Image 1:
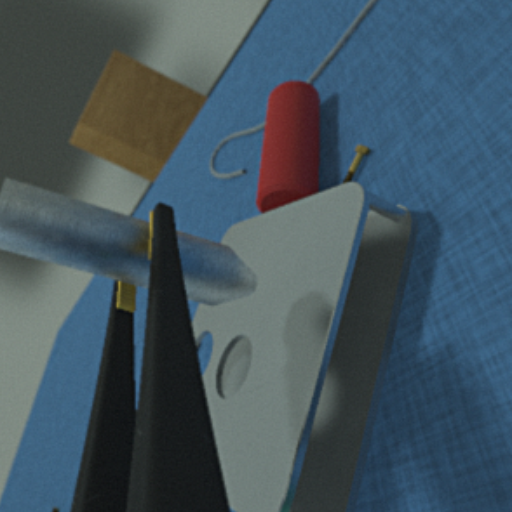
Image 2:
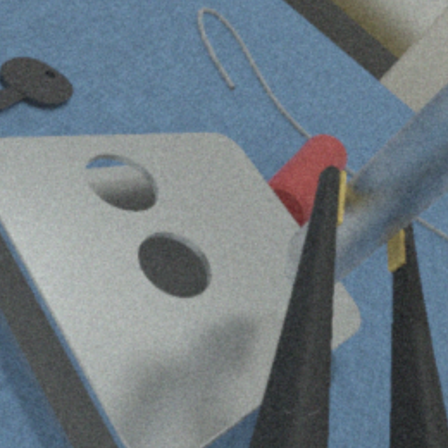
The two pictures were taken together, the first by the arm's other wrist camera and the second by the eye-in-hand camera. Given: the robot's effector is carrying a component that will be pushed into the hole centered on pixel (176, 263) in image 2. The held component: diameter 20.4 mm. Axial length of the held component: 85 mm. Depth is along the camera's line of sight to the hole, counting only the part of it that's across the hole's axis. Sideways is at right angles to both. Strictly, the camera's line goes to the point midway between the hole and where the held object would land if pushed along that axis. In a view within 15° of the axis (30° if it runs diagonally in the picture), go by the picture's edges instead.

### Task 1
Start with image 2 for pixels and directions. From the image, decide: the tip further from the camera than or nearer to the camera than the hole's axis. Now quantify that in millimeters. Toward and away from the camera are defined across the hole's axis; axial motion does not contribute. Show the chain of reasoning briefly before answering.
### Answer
Image 2: tip at (294, 277), hole at (176, 263)
Image 1: tip at (250, 284), hole at (233, 365)
Let g be the gap along the axis, d the offset away from image 2's camera, and s the offset to the right in image 2
s ≈ 30.4 mm
In image 2 it looks 19.2 mm out along the axis: 0.72 g + 0.69 d - 0.08 s = 19.2
In image 1 it looks -26.7 mm across the axis (down is positive): -0.92 d - 0.38 s = -26.7
Solving: g = 14.3 mm, d = 16.5 mm
Final answer: 16.5 mm further

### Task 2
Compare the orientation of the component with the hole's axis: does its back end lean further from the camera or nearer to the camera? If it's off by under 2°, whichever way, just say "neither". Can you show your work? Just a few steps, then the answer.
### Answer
Tip at (294, 277)
50 mm back along its center line: (390, 190)
If it were straight, that would be at (397, 179)
The difference has a component of 10.7 px nearer to the camera
At about 1.38 px/mm, that's 10.7 / 1.38 = 7.8 mm
Its back end leans asin(7.8 / 50) = 9° that way, so its tip points further from the camera
Final answer: nearer
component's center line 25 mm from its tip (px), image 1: (183, 265)
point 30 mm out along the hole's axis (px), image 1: (161, 335)
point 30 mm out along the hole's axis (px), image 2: (228, 202)
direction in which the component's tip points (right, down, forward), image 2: [-0.59, 0.59, 0.55]
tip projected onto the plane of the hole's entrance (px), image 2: (269, 302)
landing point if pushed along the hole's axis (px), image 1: (287, 301)

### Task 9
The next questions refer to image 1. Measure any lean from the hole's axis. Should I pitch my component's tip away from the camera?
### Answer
No.

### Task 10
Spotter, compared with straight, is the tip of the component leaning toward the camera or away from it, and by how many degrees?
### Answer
Away from the camera, 4°
